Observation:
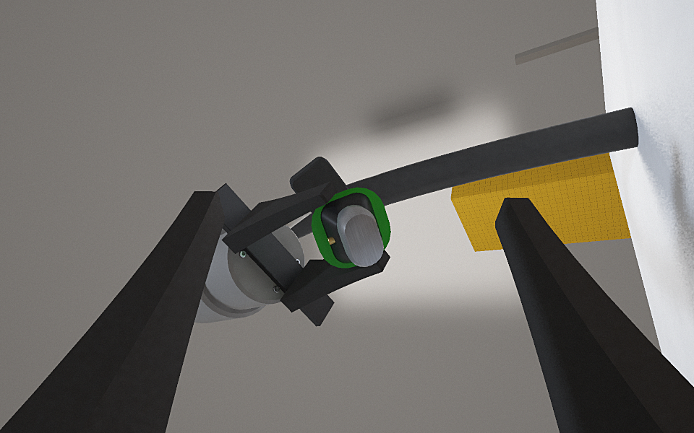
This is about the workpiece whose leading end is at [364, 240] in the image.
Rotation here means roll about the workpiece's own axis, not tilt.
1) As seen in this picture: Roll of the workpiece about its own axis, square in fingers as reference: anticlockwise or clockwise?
clockwise

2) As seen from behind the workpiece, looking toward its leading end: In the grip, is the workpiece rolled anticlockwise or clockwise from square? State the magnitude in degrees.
19° anticlockwise

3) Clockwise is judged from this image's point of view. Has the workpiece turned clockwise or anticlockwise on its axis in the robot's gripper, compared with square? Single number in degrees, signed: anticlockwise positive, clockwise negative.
-19

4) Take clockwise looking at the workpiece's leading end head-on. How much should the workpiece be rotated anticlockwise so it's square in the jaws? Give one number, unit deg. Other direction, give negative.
19
